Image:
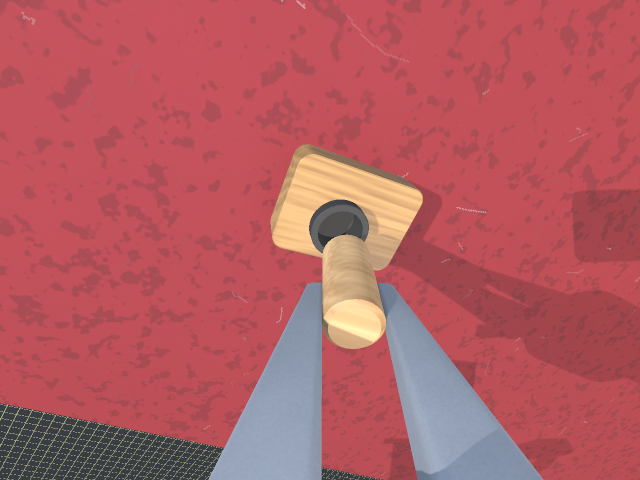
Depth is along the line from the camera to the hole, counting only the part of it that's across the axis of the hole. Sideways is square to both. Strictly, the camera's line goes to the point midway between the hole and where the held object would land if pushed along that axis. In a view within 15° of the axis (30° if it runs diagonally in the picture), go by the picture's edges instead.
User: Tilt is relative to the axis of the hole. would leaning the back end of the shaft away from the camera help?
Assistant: yes

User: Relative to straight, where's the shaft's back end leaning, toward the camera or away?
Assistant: It's leaning toward the camera.

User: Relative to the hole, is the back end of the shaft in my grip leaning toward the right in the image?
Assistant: No

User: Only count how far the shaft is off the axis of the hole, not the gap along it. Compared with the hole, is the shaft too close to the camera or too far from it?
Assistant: Too far

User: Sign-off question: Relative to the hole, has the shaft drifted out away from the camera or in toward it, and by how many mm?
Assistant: Out away from the camera, 5.1 mm

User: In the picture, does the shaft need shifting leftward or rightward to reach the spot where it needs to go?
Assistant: It needs shifting rightward.

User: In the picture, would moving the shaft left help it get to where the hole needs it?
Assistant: No
